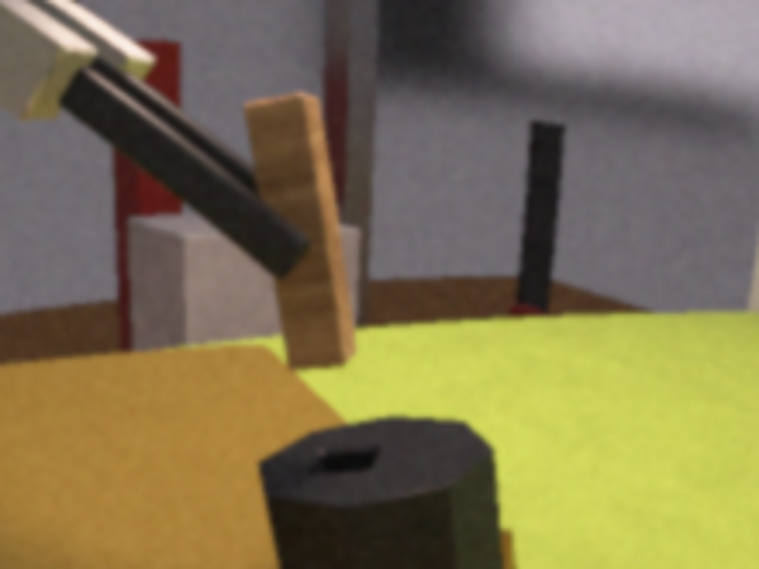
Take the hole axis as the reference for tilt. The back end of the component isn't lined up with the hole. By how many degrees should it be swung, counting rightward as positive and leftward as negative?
-2°
